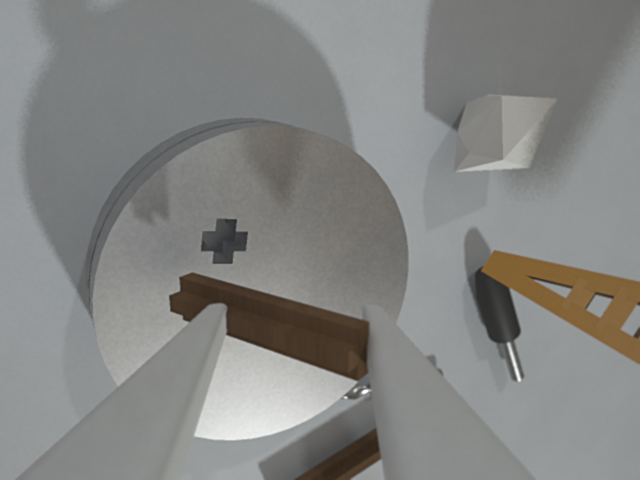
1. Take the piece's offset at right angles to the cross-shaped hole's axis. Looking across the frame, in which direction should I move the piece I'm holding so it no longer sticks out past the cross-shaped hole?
To the right.
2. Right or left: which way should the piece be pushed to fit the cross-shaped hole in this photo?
It should be pushed to the right.
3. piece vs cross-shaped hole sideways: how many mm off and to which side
9 mm, left
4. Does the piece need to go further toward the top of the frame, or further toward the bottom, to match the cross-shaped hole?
Further toward the top
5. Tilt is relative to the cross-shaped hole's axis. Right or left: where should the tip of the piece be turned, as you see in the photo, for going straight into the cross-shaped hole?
right
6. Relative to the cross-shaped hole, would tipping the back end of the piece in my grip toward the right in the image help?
No
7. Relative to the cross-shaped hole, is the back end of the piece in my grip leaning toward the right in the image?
Yes
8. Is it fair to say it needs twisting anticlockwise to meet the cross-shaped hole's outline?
No
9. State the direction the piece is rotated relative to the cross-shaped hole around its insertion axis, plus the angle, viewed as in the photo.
counterclockwise, 8°
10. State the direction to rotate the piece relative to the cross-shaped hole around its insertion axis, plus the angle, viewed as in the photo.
clockwise, 8°
